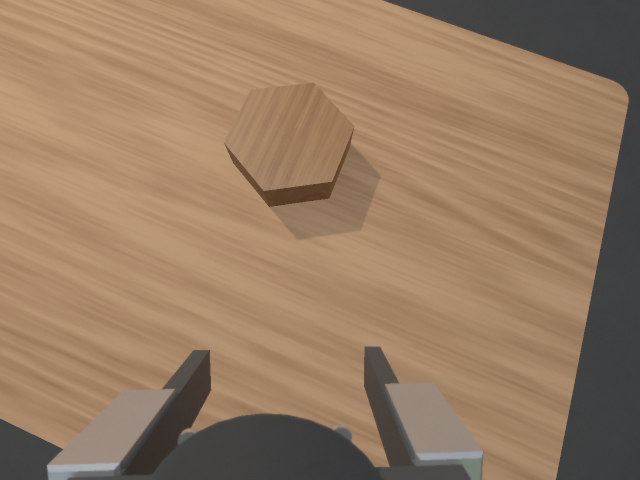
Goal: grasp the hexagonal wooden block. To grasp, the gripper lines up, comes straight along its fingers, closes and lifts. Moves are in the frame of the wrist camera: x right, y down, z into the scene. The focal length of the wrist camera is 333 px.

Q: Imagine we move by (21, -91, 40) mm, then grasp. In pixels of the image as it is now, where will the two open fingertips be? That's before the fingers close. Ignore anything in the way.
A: (270, 186) and (390, 185)

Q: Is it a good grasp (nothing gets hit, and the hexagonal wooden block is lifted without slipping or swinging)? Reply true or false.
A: false

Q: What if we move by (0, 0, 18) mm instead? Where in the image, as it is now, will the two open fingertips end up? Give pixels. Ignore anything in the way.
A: (222, 355) and (359, 352)

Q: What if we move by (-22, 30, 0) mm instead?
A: (164, 433) and (316, 429)

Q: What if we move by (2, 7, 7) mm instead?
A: (220, 377) and (365, 374)

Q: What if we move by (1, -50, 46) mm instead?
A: (238, 256) and (355, 254)

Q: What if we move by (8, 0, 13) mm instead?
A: (235, 358) and (376, 355)

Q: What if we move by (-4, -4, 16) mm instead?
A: (212, 348) and (350, 345)

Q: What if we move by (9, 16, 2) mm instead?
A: (231, 401) and (381, 397)
